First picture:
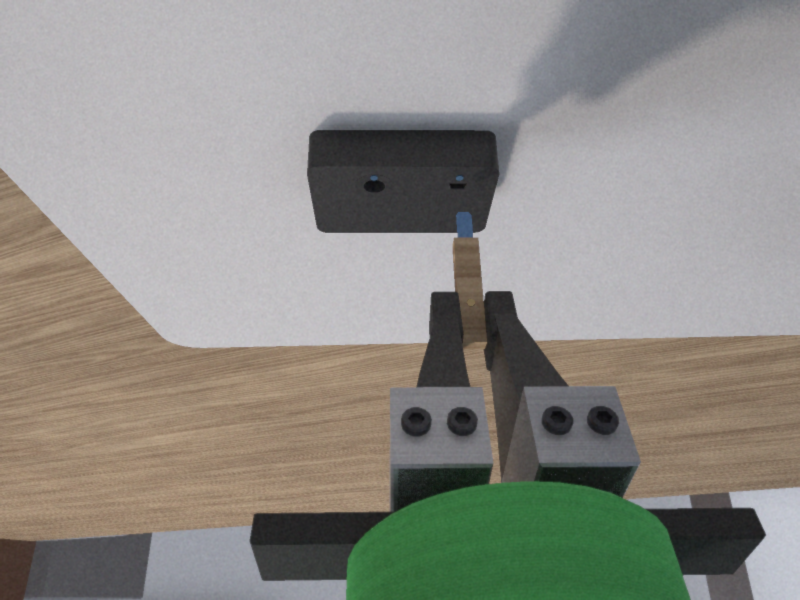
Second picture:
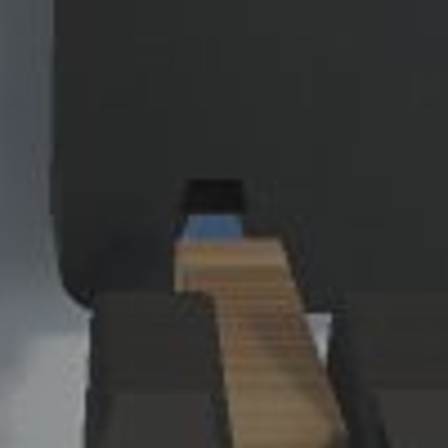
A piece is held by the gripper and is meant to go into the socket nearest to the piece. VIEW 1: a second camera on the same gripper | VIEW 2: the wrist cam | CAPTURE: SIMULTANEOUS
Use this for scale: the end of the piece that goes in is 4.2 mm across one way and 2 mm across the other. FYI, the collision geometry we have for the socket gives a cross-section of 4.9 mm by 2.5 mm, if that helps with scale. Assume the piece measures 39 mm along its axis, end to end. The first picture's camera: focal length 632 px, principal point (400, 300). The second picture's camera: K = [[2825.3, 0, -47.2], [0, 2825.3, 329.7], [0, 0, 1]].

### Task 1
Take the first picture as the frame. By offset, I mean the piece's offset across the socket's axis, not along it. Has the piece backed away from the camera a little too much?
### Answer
Yes
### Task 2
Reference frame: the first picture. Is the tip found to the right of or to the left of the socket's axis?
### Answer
right
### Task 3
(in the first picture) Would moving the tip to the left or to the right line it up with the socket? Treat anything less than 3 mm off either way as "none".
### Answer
none
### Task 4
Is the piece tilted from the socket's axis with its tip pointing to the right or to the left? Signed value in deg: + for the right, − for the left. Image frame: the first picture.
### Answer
0
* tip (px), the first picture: (463, 213)
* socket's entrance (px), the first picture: (458, 186)
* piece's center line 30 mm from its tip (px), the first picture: (470, 312)
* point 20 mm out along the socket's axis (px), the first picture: (462, 248)
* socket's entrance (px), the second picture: (213, 197)
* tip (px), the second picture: (211, 224)
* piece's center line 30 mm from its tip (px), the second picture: (265, 404)
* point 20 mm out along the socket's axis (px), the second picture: (247, 303)
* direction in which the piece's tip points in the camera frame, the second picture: [-0.02, -0.38, 0.93]
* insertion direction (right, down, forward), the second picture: [-0.02, -0.38, 0.93]
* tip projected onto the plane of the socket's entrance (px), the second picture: (198, 183)
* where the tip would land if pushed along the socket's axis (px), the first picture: (461, 188)
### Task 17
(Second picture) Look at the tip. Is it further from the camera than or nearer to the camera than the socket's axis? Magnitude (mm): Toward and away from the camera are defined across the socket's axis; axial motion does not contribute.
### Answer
nearer, 1.4 mm
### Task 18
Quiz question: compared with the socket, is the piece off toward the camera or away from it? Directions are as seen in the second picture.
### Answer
Toward it
